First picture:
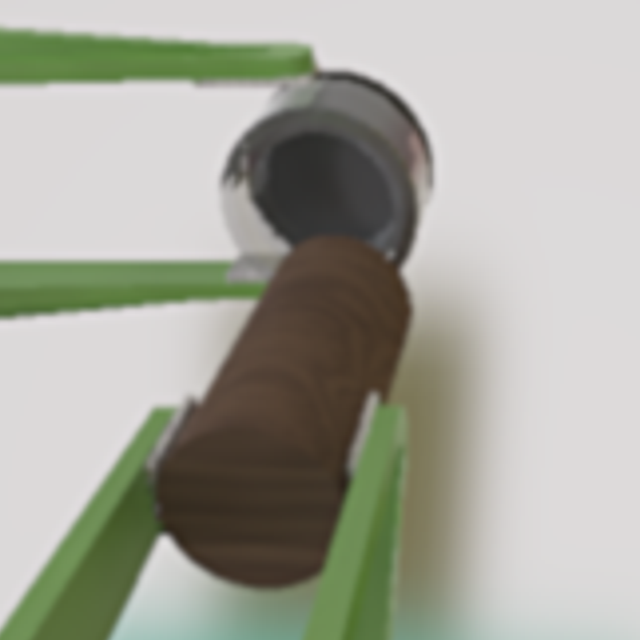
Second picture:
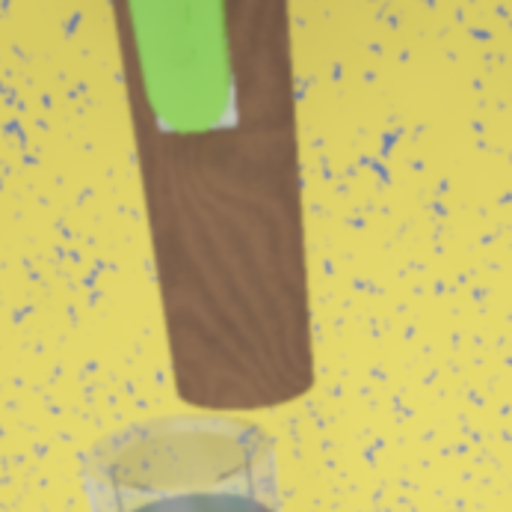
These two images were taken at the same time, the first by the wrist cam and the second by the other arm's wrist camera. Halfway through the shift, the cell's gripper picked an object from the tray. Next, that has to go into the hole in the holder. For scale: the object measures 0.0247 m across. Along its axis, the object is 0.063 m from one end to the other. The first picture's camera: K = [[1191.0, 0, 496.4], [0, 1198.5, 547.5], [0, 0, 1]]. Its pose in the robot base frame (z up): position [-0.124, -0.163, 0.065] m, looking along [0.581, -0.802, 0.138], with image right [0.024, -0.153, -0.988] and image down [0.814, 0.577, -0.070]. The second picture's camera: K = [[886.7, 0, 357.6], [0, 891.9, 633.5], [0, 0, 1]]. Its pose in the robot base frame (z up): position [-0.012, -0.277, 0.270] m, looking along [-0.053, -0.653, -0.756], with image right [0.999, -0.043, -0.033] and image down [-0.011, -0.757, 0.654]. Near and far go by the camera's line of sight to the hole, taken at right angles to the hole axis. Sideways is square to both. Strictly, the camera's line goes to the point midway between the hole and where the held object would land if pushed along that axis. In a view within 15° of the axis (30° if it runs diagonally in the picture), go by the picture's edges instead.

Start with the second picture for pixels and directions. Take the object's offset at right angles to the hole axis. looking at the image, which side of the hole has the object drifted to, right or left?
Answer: right
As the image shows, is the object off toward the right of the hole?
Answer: Yes
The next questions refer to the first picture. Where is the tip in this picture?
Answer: (341, 305)
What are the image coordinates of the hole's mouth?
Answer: (319, 210)
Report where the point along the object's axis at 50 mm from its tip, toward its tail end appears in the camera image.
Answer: (274, 459)
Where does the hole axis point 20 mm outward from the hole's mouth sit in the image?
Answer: (295, 254)
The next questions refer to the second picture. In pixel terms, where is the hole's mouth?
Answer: (178, 449)
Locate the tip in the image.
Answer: (245, 384)
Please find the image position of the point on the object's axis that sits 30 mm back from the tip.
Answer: (223, 198)
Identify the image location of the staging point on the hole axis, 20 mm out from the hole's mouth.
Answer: (159, 337)
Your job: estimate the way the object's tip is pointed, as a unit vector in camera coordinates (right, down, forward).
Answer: [0.04, 0.80, 0.59]
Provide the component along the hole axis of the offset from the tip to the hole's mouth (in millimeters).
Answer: 10.1 mm
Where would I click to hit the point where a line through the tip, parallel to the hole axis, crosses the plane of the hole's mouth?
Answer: (252, 437)
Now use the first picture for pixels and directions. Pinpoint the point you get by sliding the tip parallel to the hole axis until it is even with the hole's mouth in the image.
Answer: (351, 281)
